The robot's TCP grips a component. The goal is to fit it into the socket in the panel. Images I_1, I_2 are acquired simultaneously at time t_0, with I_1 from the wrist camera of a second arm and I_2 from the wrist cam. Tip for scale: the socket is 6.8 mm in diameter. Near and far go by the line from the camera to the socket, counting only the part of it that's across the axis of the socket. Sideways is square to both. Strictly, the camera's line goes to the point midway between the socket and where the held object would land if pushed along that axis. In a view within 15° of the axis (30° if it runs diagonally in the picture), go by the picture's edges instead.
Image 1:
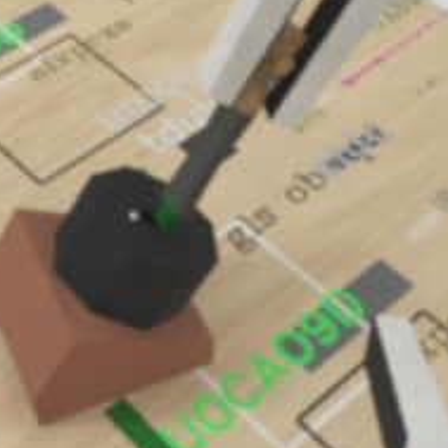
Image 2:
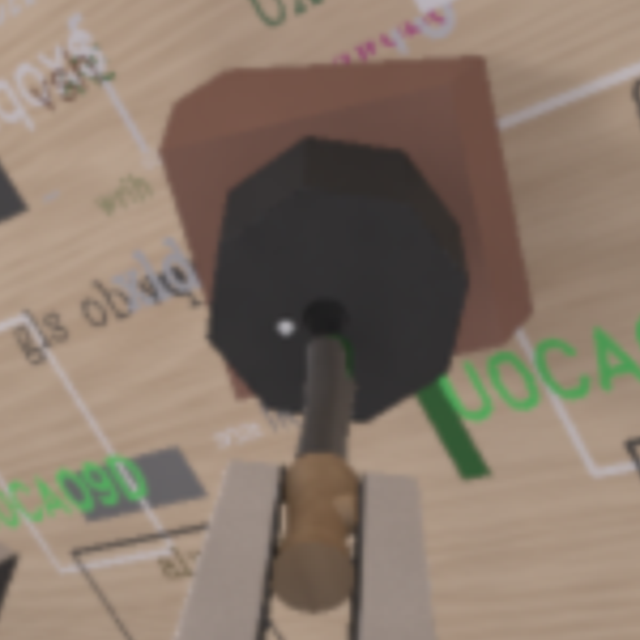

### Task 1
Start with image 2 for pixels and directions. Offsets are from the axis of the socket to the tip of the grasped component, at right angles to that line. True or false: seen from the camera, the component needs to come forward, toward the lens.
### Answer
True
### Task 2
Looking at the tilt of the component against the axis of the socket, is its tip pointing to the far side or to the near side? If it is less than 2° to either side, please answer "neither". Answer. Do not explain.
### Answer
neither
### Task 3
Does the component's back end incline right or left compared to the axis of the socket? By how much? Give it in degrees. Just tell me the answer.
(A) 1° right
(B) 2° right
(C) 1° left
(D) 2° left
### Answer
D
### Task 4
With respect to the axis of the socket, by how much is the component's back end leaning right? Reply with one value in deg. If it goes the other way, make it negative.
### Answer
-2
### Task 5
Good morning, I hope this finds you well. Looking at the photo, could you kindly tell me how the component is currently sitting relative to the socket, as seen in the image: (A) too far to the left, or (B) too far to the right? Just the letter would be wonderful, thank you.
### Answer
B
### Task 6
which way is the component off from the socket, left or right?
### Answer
right
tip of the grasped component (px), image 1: [164, 222]
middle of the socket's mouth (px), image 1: [151, 218]
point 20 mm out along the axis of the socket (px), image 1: [190, 162]
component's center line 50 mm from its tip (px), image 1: [264, 65]
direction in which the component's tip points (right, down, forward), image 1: [-0.45, 0.69, 0.57]
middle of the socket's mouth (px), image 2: [325, 318]
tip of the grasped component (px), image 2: [333, 351]
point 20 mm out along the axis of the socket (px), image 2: [323, 380]
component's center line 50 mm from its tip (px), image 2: [316, 530]
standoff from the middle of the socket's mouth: 3 mm
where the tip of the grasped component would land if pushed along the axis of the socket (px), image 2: [333, 342]
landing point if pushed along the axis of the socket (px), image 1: [158, 230]
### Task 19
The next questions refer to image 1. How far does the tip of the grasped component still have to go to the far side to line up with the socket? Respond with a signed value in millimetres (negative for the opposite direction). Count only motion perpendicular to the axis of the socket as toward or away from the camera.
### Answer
3
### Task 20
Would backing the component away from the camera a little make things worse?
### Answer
No
